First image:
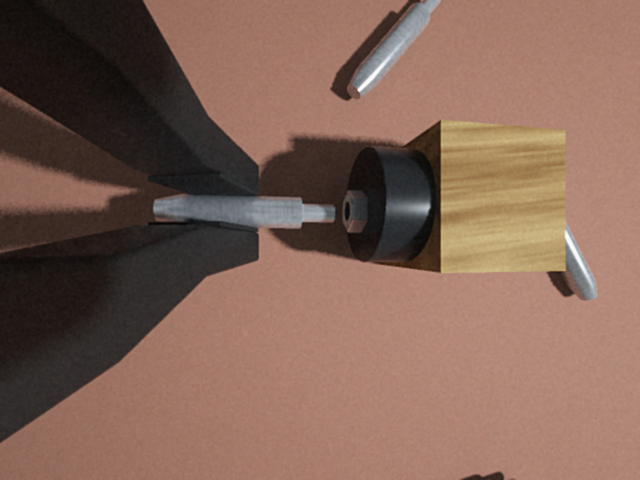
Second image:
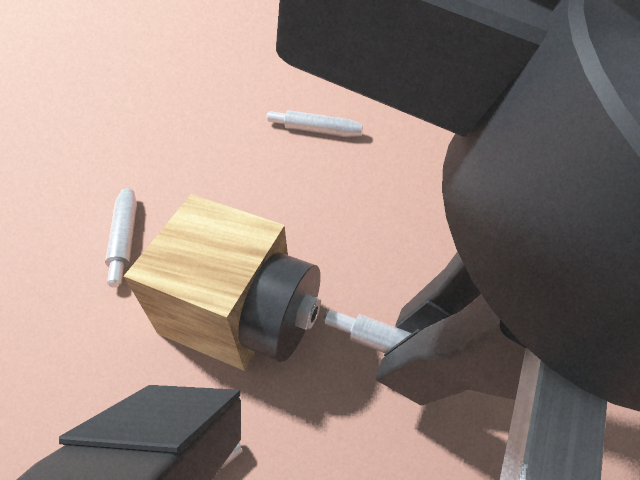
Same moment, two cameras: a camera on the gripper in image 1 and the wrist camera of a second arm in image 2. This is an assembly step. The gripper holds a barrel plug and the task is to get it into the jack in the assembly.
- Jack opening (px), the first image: [347, 211]
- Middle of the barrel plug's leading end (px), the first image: [335, 213]
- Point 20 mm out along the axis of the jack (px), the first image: [283, 209]
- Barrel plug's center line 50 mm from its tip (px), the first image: [162, 210]
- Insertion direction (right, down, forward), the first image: [0.98, 0.00, 0.17]
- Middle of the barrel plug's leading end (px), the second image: [325, 315]
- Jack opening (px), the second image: [314, 314]
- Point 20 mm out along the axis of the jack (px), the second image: [367, 334]
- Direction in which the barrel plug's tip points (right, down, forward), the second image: [-0.92, -0.30, 0.26]
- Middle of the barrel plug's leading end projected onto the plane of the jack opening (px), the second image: [315, 312]
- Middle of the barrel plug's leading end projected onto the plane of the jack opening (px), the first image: [347, 213]

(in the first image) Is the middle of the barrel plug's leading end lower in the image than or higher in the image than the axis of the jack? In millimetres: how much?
Lower, 0.8 mm

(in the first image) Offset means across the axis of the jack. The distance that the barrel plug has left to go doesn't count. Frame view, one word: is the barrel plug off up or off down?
down
